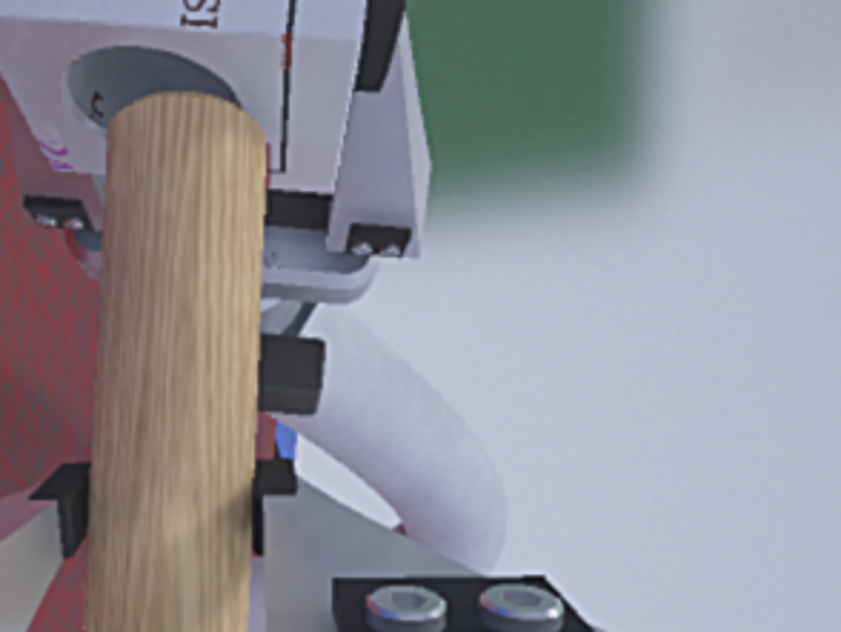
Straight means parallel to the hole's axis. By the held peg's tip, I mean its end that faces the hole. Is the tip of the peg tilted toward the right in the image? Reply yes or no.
no

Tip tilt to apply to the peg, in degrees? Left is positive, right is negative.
-4°

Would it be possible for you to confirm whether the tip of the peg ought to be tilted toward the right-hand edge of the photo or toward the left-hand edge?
It ought to be tilted toward the right-hand edge.

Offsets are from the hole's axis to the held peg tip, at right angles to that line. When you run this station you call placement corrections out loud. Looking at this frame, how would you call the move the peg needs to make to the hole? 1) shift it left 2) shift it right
1

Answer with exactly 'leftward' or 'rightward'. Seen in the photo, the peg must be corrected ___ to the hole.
leftward

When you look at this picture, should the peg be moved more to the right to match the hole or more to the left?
left
